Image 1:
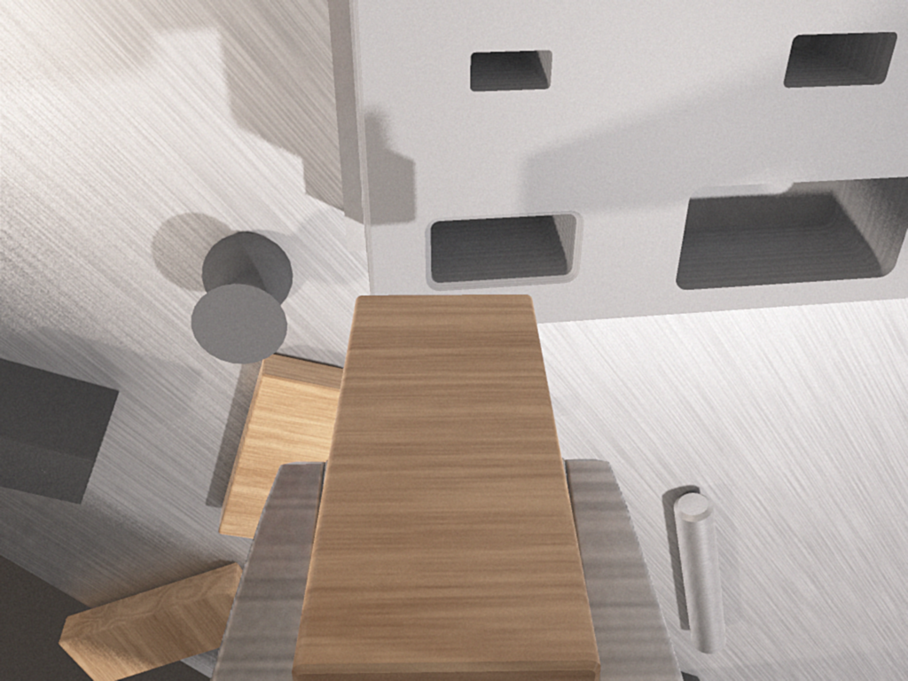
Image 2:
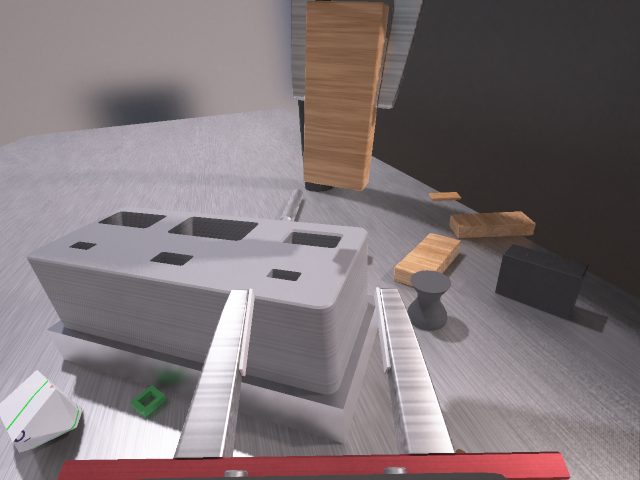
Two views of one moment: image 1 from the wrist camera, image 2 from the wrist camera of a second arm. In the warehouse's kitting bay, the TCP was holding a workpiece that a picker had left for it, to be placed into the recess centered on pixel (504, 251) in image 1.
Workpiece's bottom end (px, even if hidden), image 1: (444, 326)
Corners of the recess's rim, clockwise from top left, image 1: (430, 223), (578, 216), (573, 277), (431, 286)
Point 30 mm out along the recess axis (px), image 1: (530, 317)
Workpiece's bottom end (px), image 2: (335, 182)
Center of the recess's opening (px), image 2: (311, 238)
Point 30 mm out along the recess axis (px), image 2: (307, 192)
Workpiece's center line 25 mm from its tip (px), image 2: (339, 135)
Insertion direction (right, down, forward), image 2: [0.07, 0.88, 0.47]
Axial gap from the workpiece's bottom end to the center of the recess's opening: 39 mm
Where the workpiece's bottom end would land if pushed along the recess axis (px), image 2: (338, 244)
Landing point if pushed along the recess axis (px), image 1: (424, 238)
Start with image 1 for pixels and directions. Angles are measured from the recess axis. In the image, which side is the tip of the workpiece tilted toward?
Right
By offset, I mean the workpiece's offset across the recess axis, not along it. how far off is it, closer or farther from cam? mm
closer, 10 mm
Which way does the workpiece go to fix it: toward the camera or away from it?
Away from the camera, 10 mm.
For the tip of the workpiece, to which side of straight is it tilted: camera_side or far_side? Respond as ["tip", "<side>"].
["tip", "far_side"]
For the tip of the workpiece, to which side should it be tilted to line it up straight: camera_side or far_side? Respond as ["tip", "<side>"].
["tip", "camera_side"]
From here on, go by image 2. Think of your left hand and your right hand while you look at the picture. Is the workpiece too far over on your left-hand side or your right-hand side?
It's too far over on the right-hand side.
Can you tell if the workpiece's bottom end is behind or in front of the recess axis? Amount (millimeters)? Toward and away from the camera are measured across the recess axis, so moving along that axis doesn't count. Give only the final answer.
In front, 11 mm
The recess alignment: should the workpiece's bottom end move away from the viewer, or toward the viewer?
Away
